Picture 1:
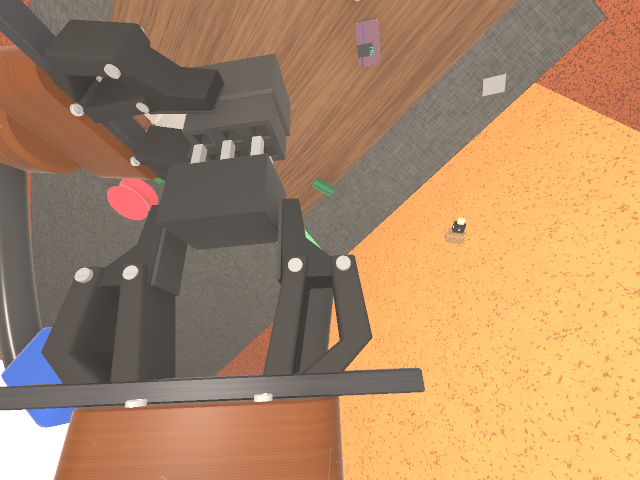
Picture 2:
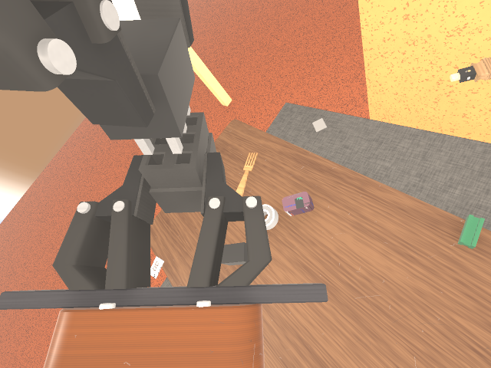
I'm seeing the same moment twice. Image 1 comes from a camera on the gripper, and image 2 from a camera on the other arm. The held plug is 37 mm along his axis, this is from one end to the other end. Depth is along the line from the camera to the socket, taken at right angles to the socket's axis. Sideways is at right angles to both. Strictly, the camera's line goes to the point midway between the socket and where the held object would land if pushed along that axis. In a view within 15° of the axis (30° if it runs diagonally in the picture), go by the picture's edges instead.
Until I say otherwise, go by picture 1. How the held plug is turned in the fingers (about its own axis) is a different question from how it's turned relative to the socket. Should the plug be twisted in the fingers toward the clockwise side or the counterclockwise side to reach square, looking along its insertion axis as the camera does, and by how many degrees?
the clockwise side, 7 degrees
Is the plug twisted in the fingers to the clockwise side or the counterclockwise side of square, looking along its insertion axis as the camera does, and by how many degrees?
the counterclockwise side, 7 degrees
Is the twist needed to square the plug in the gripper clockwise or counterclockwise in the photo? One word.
clockwise
